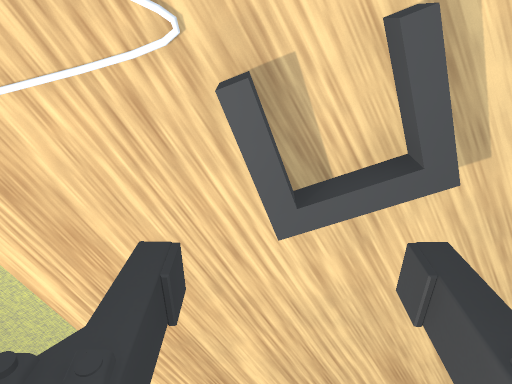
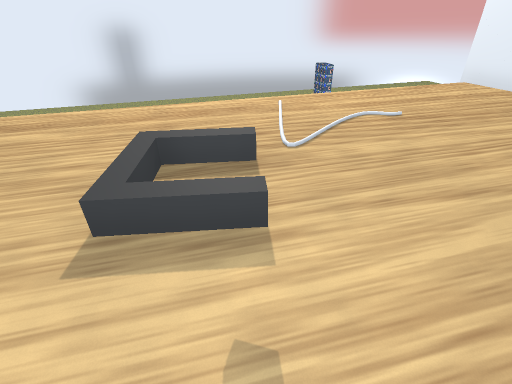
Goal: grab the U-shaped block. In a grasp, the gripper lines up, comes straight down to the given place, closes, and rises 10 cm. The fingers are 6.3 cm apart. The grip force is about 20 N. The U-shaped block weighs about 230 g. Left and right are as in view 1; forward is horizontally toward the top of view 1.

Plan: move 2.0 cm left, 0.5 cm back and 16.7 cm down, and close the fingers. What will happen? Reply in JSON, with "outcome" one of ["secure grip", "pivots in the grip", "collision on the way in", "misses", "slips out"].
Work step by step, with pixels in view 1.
Open fingertips: [201, 122] and [287, 122]
Their height above the table: 1.7 cm
Way in: clear.
The fingers overlap it by 1.4 cm from their tips.
Width at the pads: 3.1 cm
Once gripped, the pads press on it head-on.
Weight: about 230 g
Center of mass: [345, 151], 7.6 cm horizontally from the middle of where it's gripped
The pads can hold that.
Answer: {"outcome": "secure grip"}

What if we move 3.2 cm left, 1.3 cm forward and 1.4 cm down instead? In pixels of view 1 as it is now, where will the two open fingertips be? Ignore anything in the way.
[87, 203] and [289, 204]

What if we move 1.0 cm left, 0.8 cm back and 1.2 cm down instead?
[163, 259] and [352, 260]

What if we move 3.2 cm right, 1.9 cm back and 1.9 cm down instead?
[287, 274] and [459, 274]

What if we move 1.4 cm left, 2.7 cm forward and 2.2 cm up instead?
[79, 230] and [399, 231]
